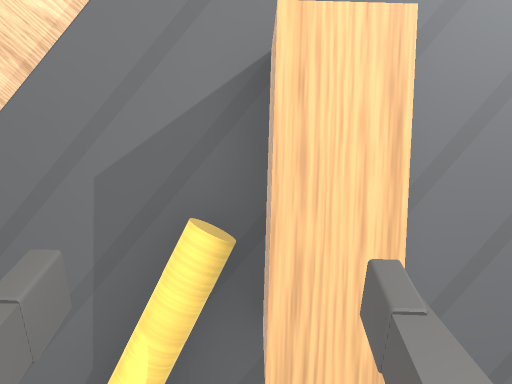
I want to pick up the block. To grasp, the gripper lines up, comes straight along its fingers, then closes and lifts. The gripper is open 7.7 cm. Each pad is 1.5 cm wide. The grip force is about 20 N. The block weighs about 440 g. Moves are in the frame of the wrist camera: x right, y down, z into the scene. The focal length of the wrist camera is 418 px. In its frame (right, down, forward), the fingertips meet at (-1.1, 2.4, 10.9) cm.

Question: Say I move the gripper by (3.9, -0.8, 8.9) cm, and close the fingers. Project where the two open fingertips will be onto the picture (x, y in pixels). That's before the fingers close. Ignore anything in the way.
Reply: (235, 223) and (397, 227)

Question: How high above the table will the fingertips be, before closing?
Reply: 5.7 cm

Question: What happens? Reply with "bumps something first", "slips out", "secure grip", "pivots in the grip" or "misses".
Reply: secure grip

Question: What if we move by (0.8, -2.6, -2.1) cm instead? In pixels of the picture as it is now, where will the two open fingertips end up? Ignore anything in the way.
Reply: (60, 175) and (425, 185)
